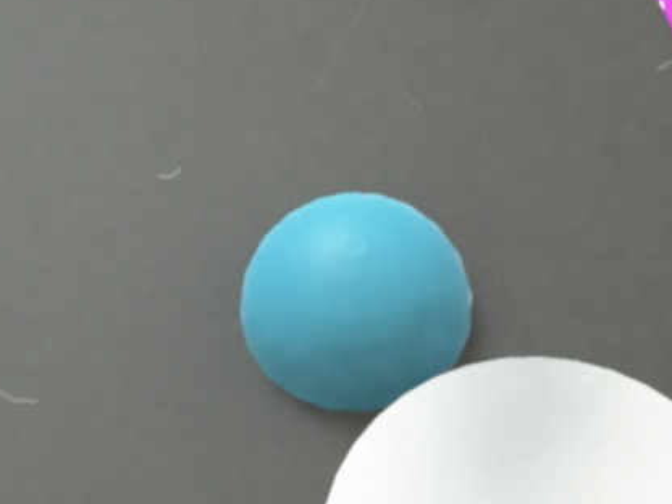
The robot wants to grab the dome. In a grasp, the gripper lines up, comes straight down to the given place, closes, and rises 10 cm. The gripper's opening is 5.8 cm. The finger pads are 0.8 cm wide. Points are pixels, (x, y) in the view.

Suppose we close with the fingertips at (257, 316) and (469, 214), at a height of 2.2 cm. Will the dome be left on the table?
Yes.
